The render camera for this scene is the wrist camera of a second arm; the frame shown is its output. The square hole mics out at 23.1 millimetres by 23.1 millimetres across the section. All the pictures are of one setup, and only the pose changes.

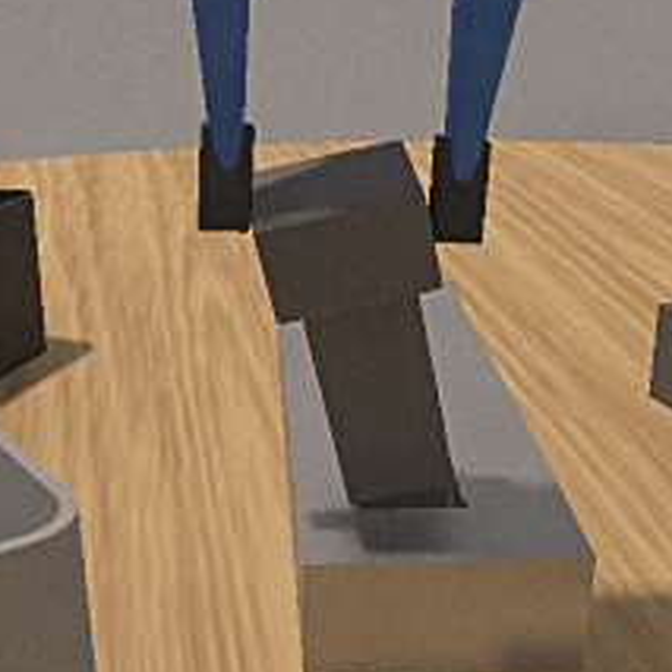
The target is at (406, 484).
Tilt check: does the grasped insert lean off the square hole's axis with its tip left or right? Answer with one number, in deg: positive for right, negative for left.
+12
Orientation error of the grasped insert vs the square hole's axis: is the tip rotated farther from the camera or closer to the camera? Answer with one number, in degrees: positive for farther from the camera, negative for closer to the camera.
+10
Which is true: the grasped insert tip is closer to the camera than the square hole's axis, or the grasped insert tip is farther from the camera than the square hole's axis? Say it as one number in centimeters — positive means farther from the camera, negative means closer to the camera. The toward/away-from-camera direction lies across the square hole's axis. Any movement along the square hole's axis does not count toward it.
-0.16
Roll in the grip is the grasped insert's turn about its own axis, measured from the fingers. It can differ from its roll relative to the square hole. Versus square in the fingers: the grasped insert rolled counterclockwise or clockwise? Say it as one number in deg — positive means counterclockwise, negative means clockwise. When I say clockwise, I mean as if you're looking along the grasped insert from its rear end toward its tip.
+1
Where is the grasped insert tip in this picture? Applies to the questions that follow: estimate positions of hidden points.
(395, 464)
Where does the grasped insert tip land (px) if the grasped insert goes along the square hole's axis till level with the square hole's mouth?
(395, 486)

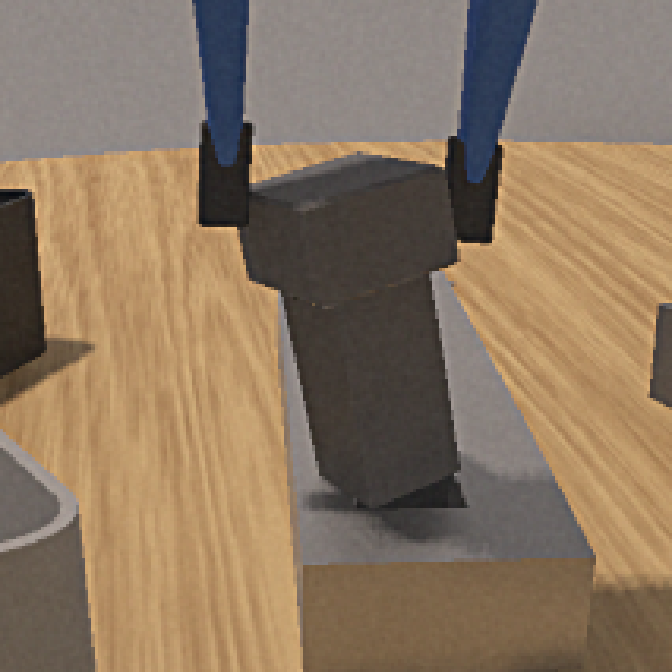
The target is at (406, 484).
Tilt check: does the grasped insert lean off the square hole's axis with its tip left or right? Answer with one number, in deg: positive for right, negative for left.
+10
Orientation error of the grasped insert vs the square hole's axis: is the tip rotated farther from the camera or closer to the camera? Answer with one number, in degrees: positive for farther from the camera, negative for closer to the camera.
+2
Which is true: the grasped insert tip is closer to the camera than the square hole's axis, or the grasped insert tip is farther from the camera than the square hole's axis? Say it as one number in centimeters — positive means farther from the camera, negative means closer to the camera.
-0.07
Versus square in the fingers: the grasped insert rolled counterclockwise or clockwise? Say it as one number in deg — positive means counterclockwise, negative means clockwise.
+26
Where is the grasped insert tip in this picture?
(389, 473)
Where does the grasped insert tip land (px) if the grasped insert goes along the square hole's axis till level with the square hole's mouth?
(388, 484)

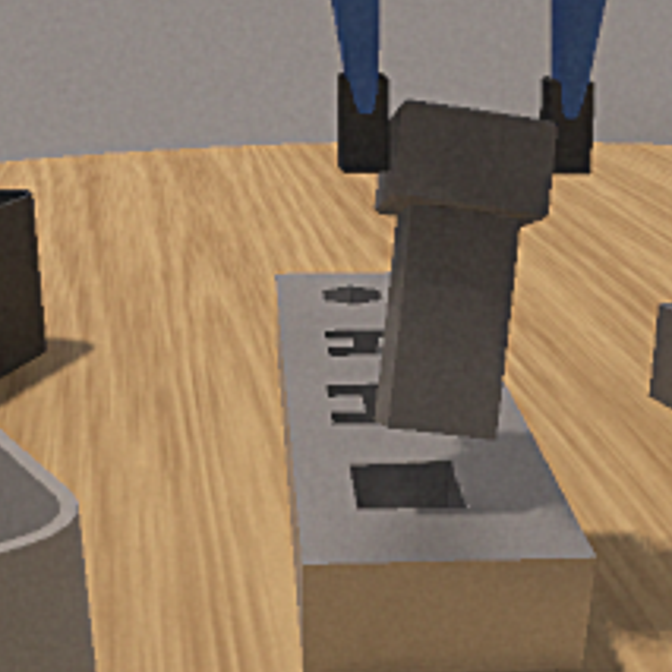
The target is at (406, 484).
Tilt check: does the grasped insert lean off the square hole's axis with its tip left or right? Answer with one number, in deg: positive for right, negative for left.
-5
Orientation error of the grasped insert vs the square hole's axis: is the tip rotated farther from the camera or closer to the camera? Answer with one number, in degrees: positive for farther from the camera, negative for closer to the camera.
-20
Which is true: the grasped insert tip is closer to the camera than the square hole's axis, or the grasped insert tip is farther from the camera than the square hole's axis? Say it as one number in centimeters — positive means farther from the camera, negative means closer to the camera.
-0.23
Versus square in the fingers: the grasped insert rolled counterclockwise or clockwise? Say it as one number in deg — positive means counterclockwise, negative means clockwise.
+1
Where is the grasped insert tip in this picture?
(433, 430)
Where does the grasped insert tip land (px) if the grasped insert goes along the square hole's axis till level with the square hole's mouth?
(430, 489)

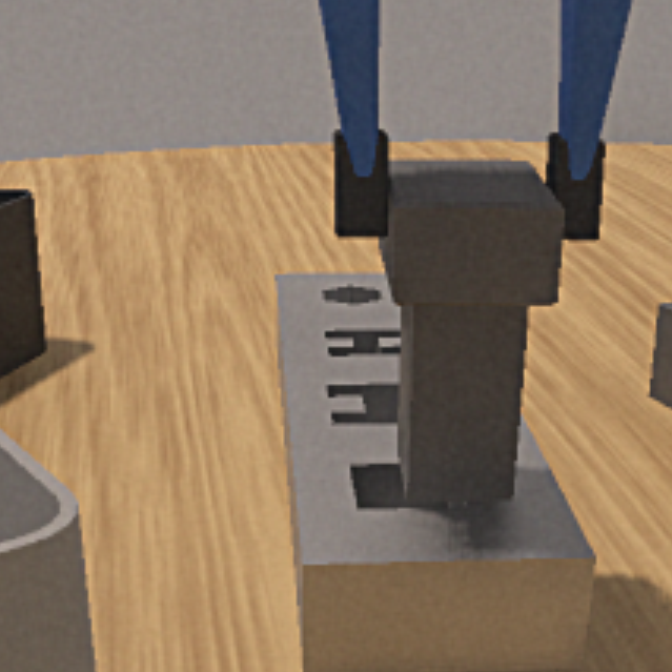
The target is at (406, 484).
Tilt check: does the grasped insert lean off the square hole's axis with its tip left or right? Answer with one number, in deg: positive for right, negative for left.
0
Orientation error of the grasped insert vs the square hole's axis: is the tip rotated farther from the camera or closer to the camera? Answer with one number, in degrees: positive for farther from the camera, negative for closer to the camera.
+5
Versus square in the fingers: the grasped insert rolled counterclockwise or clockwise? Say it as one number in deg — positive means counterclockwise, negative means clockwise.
0
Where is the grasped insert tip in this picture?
(453, 474)
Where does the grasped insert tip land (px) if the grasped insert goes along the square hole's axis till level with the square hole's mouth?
(452, 484)

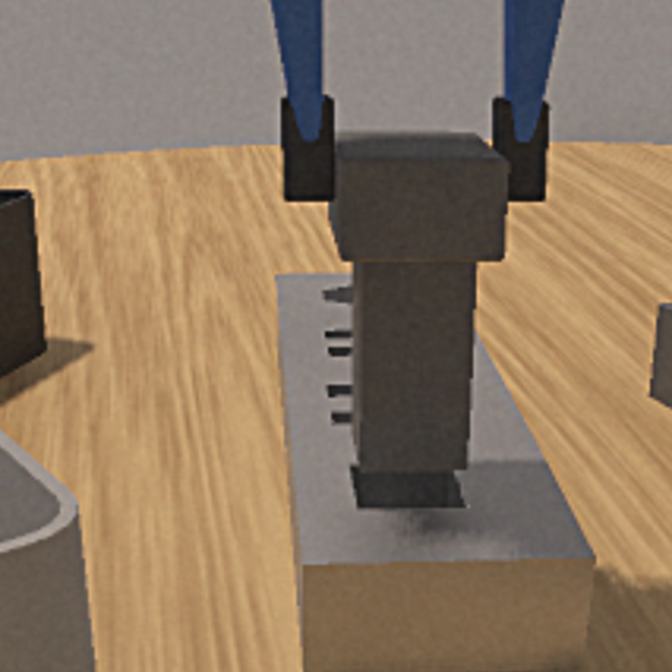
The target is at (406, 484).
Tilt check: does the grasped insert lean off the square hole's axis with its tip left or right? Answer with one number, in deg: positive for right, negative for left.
0
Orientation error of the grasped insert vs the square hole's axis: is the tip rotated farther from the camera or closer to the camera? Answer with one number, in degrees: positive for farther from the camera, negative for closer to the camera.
0
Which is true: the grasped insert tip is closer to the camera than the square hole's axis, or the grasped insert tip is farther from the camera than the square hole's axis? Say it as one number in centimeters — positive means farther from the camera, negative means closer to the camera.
0.00
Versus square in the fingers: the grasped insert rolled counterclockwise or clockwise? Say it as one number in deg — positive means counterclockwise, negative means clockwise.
0
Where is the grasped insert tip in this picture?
(407, 449)
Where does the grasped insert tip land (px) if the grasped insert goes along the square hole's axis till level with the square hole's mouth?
(406, 484)

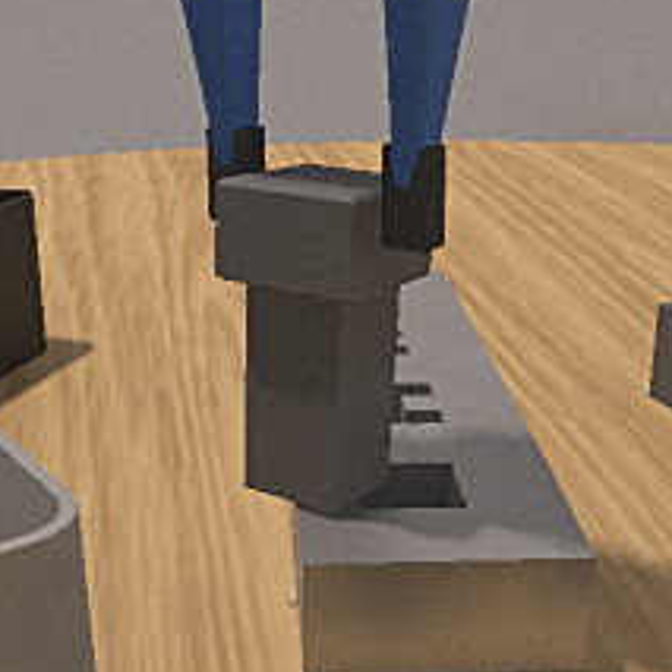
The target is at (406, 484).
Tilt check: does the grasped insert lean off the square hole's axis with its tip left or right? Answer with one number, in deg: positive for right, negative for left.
-2
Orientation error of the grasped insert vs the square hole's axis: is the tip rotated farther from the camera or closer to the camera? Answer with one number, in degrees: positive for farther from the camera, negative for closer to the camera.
-2
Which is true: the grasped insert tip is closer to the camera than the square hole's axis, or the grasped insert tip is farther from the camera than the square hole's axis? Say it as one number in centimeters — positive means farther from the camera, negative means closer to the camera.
-0.26
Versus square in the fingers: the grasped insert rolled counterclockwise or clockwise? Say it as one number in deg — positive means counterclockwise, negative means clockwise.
0
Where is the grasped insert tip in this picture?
(316, 483)
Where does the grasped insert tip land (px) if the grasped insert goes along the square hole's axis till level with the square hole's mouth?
(316, 487)

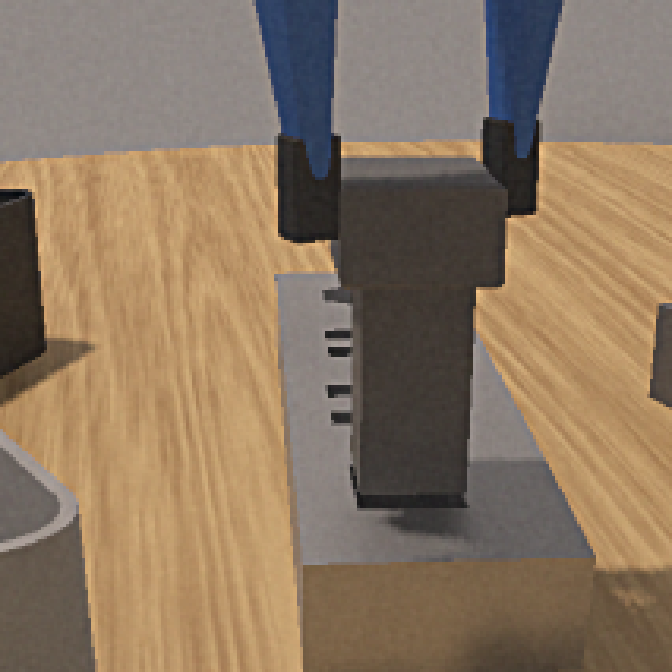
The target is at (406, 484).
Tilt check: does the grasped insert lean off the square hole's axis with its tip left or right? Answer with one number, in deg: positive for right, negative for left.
0
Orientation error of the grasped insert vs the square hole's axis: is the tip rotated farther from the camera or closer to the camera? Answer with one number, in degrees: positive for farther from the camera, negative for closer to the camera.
0
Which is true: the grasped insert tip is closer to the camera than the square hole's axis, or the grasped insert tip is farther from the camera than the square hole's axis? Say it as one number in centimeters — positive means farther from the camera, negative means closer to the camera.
+0.02
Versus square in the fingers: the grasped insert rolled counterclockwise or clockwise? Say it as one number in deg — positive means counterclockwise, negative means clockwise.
-27
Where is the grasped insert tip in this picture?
(406, 471)
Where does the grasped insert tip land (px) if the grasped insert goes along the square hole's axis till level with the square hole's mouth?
(406, 483)

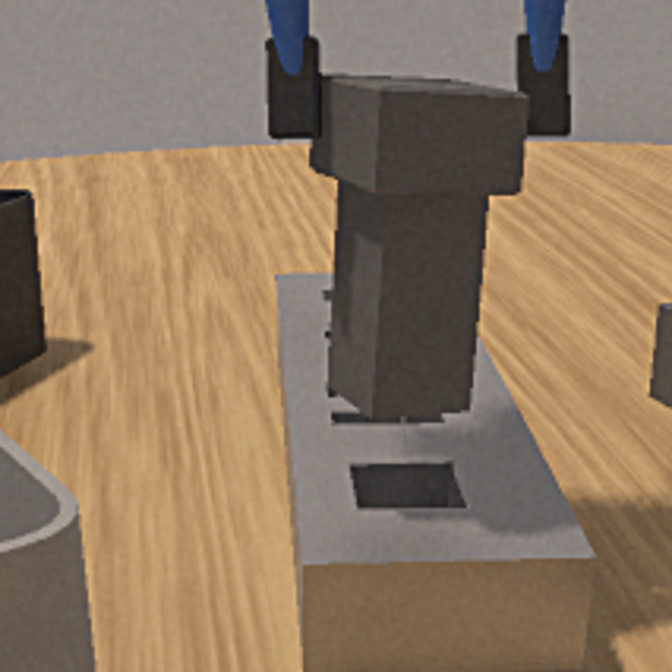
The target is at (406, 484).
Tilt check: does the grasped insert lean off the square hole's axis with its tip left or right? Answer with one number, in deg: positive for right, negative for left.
-3
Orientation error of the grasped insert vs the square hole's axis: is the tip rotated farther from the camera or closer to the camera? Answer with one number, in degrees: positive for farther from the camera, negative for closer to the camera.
-4
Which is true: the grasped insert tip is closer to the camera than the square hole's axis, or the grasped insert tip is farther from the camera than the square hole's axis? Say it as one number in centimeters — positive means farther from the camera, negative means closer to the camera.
-0.13
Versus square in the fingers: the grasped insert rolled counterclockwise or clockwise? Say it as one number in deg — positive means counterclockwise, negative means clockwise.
+29
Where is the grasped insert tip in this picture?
(397, 398)
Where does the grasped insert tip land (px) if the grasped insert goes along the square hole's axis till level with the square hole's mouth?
(395, 486)
